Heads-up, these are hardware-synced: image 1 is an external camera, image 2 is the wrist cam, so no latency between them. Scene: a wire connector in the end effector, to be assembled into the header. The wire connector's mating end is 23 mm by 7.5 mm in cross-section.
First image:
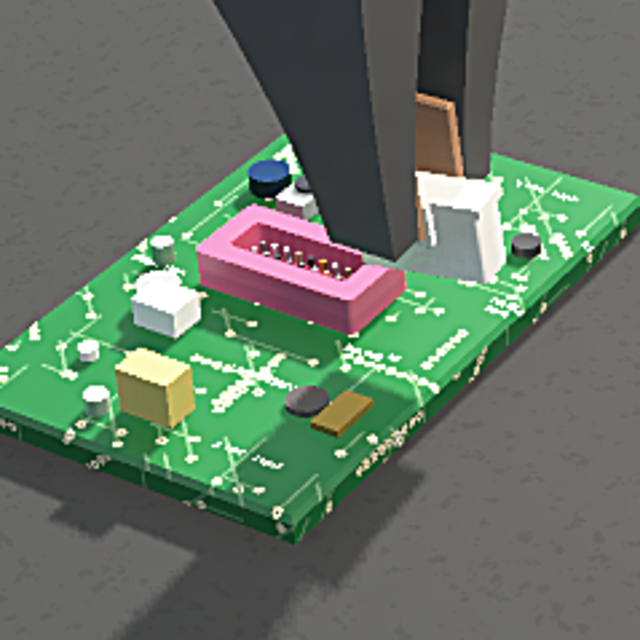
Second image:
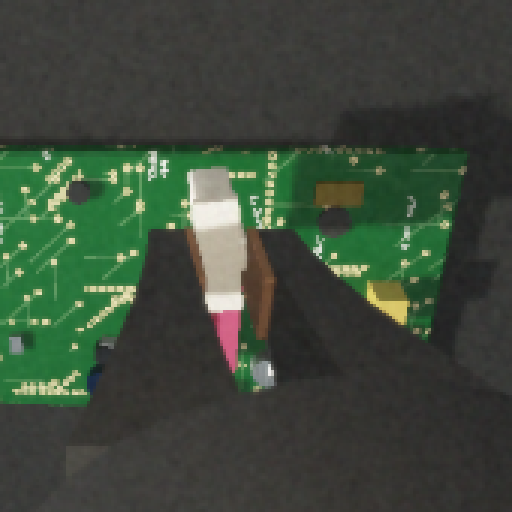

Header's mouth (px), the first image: [299, 251]
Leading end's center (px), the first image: [434, 262]
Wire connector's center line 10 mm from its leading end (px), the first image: [425, 210]
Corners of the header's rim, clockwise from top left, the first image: [228, 244], [257, 221], [372, 258], [344, 282]
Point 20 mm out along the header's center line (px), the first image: [290, 148]
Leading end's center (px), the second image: [210, 218]
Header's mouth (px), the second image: [202, 315]
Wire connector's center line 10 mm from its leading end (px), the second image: [215, 245]
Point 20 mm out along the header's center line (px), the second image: [206, 370]
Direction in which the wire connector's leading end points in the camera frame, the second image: [0.02, -0.54, 0.84]
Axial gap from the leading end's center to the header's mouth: 6.5 mm
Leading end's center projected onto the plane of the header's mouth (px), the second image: [208, 204]
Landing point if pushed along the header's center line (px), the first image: [436, 296]

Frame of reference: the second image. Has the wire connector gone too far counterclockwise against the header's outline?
Yes

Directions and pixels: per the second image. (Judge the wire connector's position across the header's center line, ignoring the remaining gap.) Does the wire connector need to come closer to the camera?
No.

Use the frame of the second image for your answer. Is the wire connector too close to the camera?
Yes.

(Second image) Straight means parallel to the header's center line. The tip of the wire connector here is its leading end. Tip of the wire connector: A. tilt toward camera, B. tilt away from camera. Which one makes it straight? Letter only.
B

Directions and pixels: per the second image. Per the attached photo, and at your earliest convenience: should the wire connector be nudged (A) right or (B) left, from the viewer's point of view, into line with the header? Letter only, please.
B

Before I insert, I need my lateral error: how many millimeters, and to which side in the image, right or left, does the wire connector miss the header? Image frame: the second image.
3.7 mm, right

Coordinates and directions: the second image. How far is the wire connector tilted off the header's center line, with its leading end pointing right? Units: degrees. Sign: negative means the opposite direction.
-3

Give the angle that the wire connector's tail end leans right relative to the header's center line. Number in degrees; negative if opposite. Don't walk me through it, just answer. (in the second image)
+3

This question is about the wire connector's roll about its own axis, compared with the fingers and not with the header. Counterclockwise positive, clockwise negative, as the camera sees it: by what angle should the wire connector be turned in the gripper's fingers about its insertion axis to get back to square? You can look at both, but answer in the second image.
-7°

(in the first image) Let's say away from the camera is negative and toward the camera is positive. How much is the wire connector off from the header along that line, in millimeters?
+16.7 mm

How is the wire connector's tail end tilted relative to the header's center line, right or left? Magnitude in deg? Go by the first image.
6 deg left
